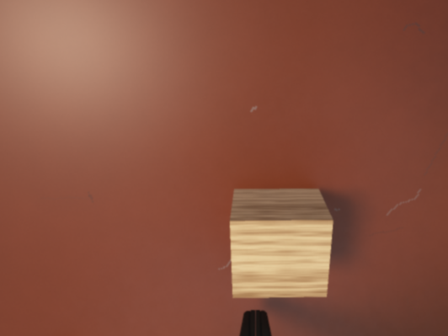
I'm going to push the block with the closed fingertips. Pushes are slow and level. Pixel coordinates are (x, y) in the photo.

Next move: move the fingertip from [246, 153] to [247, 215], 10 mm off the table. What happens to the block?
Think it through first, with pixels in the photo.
In the photo, it goes mostly down.
The center of mass is at [278, 240]. Projected to the push's height, it's at [277, 235].
The push's line passes left of the center of mass.
Pushing down, left of the center of mass, turns it counterclockwise.
Answer: It slides, and turns counterclockwise by about 15° (seen from above).
